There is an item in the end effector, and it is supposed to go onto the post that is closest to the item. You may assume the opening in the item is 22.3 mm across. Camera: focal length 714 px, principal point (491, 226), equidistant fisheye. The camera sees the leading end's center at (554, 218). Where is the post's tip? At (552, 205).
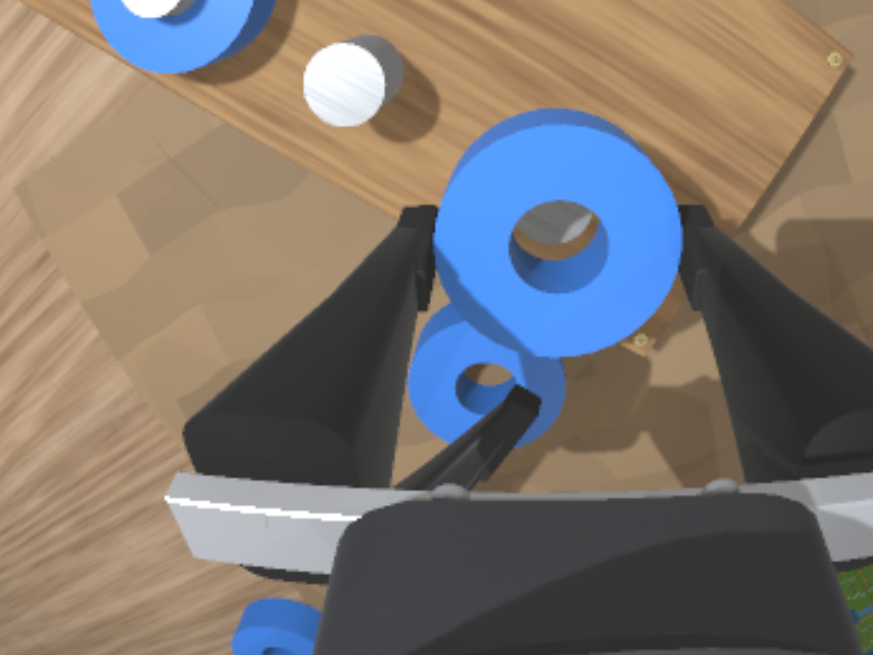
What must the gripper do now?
It's lined up and straight, so slide it straight on.
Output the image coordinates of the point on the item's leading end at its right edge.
(664, 203)
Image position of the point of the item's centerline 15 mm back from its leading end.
(557, 239)
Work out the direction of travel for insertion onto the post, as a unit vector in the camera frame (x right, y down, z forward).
[0.04, -0.33, 0.94]
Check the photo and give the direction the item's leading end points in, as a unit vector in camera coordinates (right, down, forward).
[0.04, -0.33, 0.94]
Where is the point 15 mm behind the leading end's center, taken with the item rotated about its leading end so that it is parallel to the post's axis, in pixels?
(557, 239)
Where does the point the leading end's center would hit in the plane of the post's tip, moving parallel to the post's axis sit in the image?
(552, 205)
